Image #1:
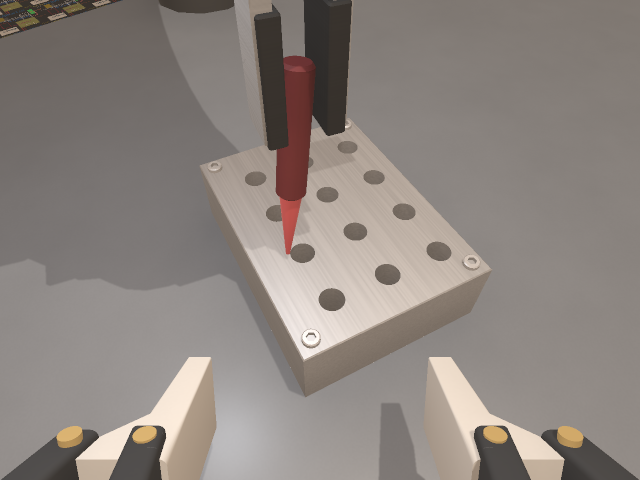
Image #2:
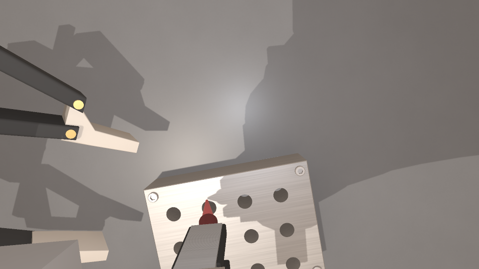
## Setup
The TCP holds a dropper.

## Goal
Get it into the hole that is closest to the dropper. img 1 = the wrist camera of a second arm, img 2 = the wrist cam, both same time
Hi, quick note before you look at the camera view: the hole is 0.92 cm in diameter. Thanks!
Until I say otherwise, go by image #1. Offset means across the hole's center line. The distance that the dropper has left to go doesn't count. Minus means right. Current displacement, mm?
5 mm
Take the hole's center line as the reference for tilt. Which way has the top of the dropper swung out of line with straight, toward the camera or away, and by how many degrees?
Away from the camera, 9°
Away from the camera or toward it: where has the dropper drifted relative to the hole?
Toward it
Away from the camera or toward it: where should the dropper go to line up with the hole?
Away from it
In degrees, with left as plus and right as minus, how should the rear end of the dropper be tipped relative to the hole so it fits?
+5°
